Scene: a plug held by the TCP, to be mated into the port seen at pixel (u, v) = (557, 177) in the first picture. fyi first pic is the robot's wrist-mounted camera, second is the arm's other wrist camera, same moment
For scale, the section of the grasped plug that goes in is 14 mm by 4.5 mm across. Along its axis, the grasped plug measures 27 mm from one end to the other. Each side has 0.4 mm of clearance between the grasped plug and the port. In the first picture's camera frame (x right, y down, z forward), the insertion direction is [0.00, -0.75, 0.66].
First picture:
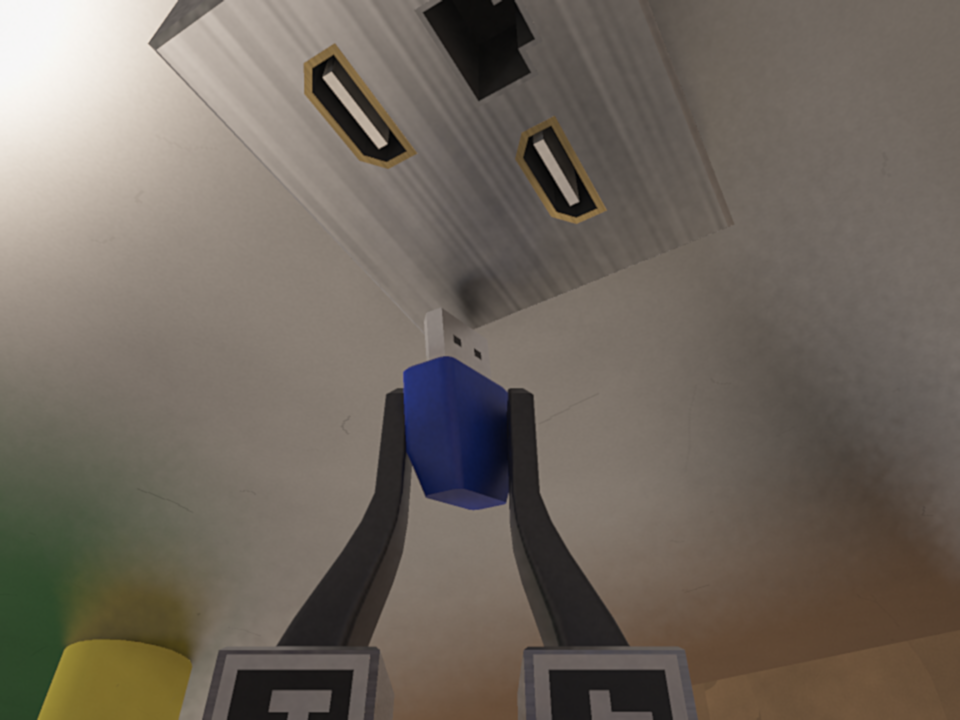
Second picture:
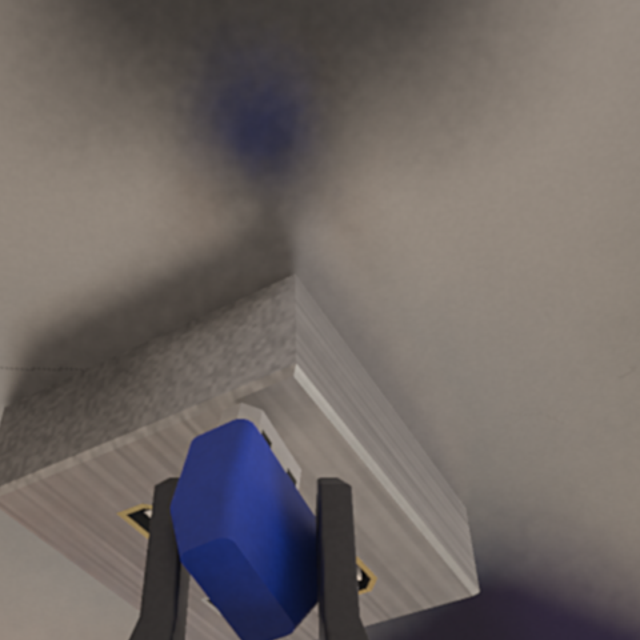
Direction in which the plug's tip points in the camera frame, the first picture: [-0.09, -0.90, 0.42]
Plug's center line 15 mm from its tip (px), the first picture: [460, 417]
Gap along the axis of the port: 4 mm
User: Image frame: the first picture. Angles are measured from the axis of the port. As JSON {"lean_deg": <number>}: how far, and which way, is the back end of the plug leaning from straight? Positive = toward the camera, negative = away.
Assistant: {"lean_deg": -16.9}
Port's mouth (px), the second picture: [170, 534]
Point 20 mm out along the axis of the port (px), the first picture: [570, 279]
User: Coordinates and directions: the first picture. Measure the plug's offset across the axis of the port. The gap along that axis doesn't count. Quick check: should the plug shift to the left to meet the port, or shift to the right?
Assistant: It should shift to the right.
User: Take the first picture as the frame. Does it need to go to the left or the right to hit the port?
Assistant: right
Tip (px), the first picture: [453, 327]
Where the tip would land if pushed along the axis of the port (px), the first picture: [453, 309]
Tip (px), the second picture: [266, 446]
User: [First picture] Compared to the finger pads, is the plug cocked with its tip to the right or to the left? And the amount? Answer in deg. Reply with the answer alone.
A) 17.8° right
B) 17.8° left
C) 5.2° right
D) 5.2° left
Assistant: D
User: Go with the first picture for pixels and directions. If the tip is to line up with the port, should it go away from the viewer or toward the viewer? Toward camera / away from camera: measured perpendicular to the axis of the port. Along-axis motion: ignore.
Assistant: Toward
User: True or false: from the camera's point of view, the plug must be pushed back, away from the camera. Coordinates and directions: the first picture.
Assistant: False
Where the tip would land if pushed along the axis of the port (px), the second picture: [267, 422]
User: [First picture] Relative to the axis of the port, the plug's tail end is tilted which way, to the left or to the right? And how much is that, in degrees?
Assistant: 4.4° right
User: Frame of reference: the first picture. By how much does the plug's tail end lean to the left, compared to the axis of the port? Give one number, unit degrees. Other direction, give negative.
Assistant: -4.4
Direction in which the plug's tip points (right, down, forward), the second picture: [0.09, -0.53, 0.84]
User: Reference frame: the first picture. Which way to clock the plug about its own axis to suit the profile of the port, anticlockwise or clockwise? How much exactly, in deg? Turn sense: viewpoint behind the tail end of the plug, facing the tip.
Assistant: 0.1° anticlockwise
